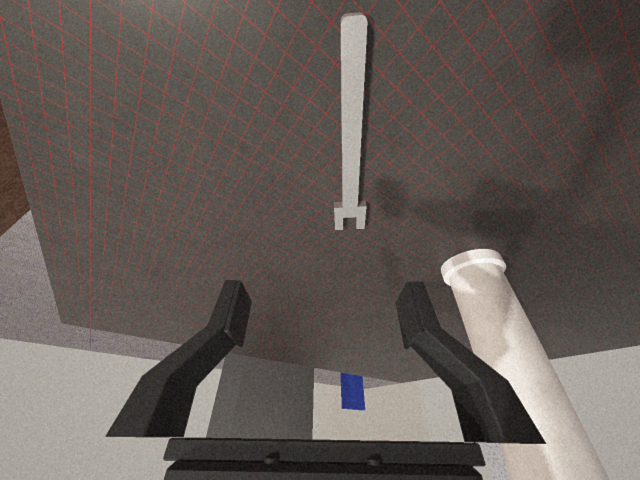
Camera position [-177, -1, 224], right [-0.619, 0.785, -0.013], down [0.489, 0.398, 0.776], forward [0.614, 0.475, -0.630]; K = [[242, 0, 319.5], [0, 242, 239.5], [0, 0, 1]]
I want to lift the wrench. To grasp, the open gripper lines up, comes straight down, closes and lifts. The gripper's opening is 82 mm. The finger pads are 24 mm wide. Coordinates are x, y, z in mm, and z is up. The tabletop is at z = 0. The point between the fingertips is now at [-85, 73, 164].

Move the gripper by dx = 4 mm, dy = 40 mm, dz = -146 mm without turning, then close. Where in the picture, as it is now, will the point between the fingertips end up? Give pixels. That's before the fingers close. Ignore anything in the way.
[352, 172]

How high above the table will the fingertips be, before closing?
18 mm

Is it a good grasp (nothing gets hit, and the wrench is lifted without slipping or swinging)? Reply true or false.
false
